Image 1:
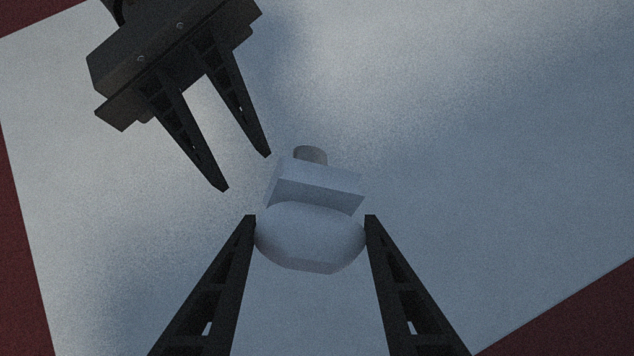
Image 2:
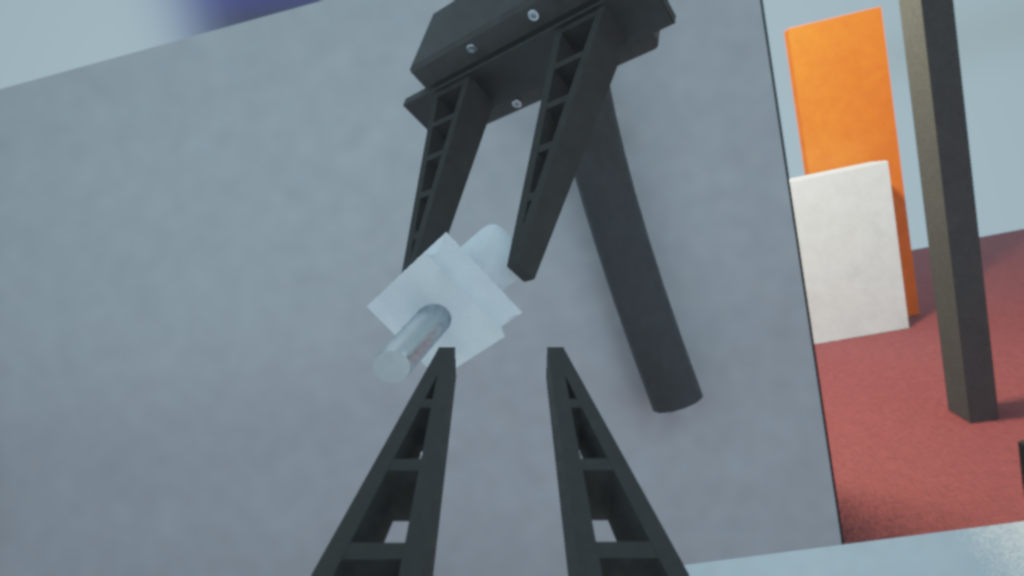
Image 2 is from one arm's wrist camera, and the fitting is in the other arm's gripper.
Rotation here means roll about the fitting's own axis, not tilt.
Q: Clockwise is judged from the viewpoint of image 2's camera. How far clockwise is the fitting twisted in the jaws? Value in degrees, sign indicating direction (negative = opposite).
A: -18
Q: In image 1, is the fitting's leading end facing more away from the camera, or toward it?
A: Away
